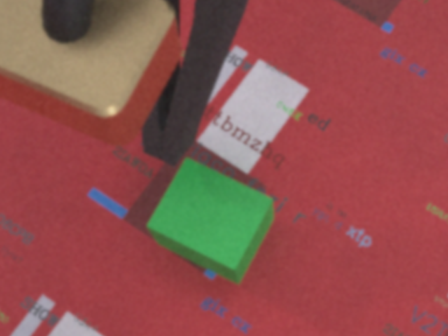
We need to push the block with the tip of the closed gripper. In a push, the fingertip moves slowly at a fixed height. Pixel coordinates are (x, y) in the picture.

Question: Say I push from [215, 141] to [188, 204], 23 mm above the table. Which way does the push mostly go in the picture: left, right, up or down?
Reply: down

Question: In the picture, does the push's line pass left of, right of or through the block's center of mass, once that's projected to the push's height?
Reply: Left of it

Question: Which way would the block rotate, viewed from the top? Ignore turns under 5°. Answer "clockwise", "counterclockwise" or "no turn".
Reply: counterclockwise
